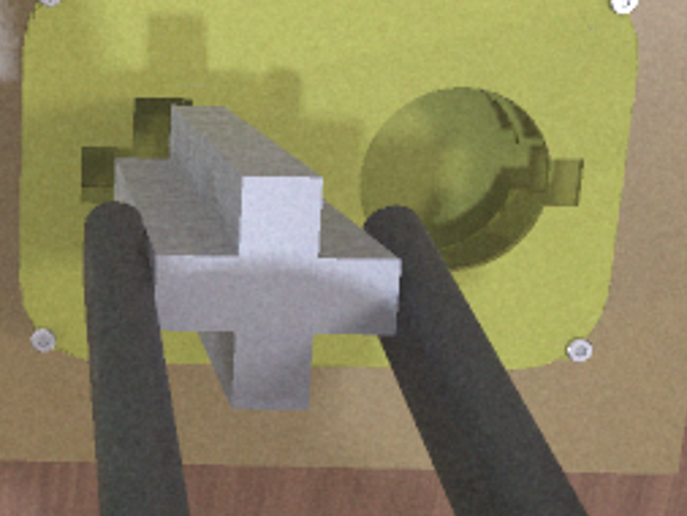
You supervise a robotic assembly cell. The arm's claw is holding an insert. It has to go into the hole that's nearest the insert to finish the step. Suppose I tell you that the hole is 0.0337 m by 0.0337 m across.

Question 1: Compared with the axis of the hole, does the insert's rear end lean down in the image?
no

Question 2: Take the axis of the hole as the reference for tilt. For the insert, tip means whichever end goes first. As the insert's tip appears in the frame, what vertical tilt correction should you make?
Tip tilted up

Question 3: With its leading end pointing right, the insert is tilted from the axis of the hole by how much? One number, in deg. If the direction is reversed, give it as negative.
0

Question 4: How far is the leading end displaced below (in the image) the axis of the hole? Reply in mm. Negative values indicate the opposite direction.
-2

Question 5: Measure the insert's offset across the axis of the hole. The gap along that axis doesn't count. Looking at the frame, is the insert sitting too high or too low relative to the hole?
Too high
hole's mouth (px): (160, 176)
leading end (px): (194, 184)
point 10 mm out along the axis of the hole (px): (166, 187)

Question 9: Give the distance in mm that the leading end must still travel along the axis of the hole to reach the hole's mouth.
Unclear from nearly end-on: about 0 to 23 mm. A look from the side would help.
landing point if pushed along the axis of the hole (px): (183, 168)
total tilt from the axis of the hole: 2°
